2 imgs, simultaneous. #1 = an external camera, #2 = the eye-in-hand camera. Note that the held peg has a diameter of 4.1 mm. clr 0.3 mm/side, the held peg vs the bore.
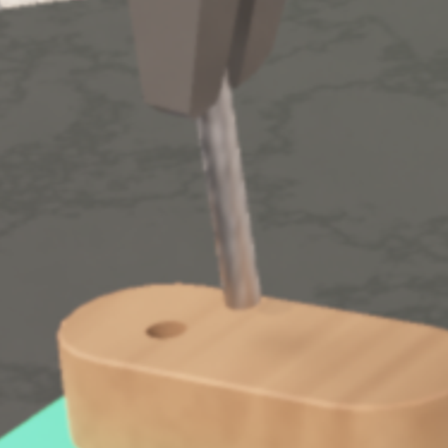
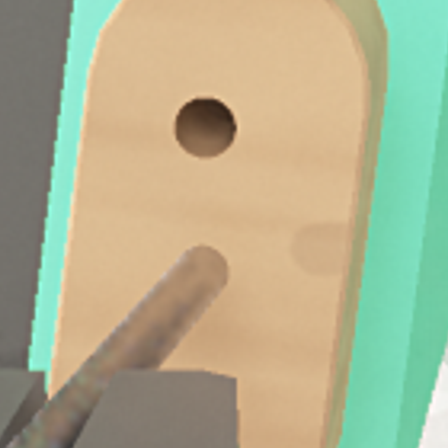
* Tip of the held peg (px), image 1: [243, 301]
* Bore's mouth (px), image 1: [166, 329]
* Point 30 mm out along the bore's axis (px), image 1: [138, 77]
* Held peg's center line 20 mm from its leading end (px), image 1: [218, 137]
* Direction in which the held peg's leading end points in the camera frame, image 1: [0.14, 0.92, 0.37]
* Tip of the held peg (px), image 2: [202, 272]
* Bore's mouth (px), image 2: [205, 127]
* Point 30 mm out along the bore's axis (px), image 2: [109, 254]
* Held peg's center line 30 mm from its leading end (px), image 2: [68, 427]
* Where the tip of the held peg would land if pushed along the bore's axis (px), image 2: [213, 254]
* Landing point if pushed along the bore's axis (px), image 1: [246, 336]

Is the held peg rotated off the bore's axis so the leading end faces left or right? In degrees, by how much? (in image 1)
Right, 2°

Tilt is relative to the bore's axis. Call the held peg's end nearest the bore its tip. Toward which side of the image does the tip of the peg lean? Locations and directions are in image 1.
Right

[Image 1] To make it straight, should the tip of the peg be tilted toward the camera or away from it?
The tip should be tilted 3° toward the camera.

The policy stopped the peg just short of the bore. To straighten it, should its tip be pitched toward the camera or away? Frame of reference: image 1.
Its tip should be pitched toward the camera.

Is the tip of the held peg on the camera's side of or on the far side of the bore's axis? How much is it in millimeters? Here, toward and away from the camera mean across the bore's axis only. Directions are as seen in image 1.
Camera's side, 4.3 mm

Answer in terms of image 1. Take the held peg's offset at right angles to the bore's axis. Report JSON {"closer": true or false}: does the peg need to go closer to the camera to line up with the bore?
{"closer": false}

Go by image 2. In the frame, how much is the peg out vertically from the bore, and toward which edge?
9.8 mm, toward the bottom edge
